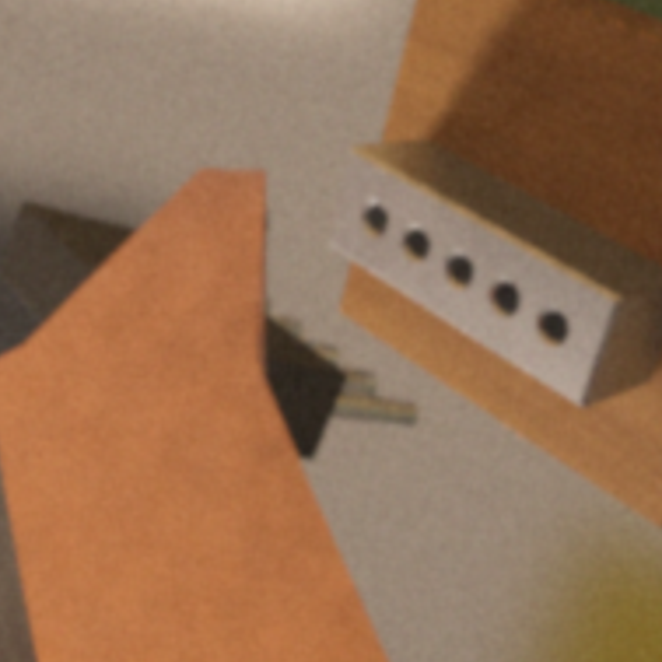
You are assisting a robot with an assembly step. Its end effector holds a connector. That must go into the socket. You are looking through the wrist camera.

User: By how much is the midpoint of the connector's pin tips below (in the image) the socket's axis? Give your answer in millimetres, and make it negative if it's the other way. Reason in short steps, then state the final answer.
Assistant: Leading end at [330, 357], socket at [459, 270]
Gap along the axis ≈ 14.5 mm
Pushed straight in, it lands at [456, 324]
Its miss has a component of 51.9 px down in the image
Scale that way ≈ 12.09 px/mm
Offset = 51.9 / 12.09 = 4.3 mm
Answer: +4.3

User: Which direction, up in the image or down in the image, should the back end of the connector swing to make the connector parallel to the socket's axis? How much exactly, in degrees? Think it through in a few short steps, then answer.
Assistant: Leading end at [330, 357]
10 mm back along its center line: [221, 335]
If it were straight, that would be at [227, 383]
The difference has a component of 47.8 px up in the image
At about 14.23 px/mm, that's 47.8 / 14.23 = 3.4 mm
Its back end leans asin(3.4 / 10) = 20° that way, so its leading end points down in the image
Answer: 20° down

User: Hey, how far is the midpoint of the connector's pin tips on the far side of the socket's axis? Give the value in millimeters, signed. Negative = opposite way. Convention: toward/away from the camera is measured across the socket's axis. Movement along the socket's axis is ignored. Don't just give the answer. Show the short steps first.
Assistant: Leading end at [330, 357], socket at [459, 270]
Gap along the axis ≈ 14.5 mm
Pushed straight in, it lands at [456, 324]
Its miss has a component of 15.5 px away from the camera
Scale that way ≈ 9.03 px/mm
Offset = 15.5 / 9.03 = 1.7 mm
Answer: +1.7

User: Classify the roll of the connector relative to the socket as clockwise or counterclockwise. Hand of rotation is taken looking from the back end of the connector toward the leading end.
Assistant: counterclockwise
